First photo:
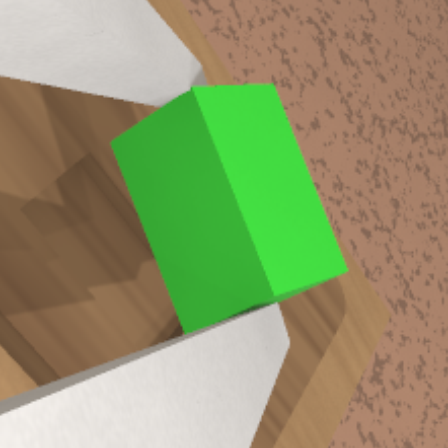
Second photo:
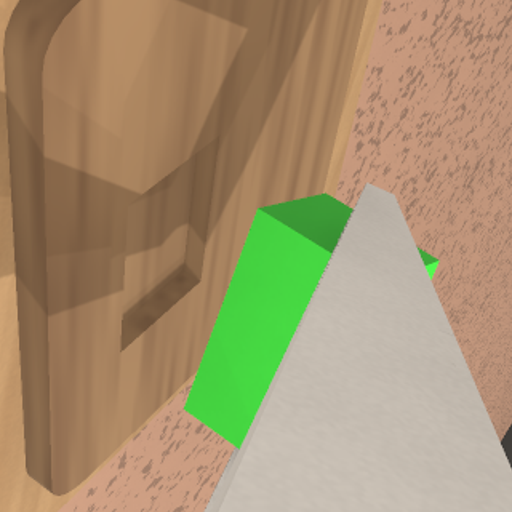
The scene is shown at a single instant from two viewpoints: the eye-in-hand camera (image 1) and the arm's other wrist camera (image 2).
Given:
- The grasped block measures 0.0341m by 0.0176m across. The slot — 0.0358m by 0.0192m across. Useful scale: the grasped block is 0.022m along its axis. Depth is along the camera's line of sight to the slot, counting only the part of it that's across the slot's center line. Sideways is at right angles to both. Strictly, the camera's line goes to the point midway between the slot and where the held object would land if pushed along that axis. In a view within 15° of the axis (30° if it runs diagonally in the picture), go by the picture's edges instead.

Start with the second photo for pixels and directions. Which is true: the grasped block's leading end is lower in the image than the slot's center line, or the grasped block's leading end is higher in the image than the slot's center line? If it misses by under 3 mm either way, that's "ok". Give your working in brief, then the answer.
Leading end at (256, 298), slot at (168, 247)
Gap along the axis ≈ 16.4 mm
Pushed straight in, it lands at (172, 241)
Its miss has a component of 6.7 px toward the top of the picture
Scale that way ≈ 6.63 px/mm
Offset = 6.7 / 6.63 = 1.0 mm
=> ok
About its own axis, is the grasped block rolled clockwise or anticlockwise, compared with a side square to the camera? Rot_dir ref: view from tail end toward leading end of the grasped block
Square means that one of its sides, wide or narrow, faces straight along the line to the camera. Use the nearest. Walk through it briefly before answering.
Across its leading end, its midline runs from (220, 392) to (293, 200)
Square to the camera, that would run from (189, 395) to (319, 205)
So it's rolled about 29° anticlockwise
=> anticlockwise
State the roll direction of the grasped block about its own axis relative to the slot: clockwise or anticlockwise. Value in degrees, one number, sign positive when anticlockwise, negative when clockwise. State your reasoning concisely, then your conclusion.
Across its leading end, its midline runs from (220, 392) to (293, 200)
Matched to the slot, that would run from (254, 369) to (257, 218)
So it's rolled about 27° clockwise
=> -27
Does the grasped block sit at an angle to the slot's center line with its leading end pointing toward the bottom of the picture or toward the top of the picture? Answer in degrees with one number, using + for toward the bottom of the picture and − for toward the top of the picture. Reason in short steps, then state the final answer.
Leading end at (256, 298)
10 mm back along its center line: (306, 331)
If it were straight, that would be at (308, 334)
The difference has a component of 1.0 px toward the top of the picture
At about 6.87 px/mm, that's 1.0 / 6.87 = 0.1 mm
Its tail end leans asin(0.1 / 10) = 1° that way, so its leading end points toward the bottom of the picture
=> 1
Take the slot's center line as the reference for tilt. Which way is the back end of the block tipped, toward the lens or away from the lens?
Toward the lens
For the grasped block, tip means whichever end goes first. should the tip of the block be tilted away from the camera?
no
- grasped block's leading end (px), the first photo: (189, 229)
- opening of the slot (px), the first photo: (122, 260)
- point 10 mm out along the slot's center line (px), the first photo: (162, 245)
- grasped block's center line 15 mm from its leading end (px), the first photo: (246, 198)
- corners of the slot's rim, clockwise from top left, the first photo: (19, 209), (89, 151), (207, 302), (155, 369)
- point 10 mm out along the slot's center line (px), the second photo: (219, 281)
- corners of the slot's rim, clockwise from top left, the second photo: (128, 205), (219, 135), (200, 281), (120, 352)
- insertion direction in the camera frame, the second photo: [-0.84, -0.51, 0.21]
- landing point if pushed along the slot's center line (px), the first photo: (123, 255)
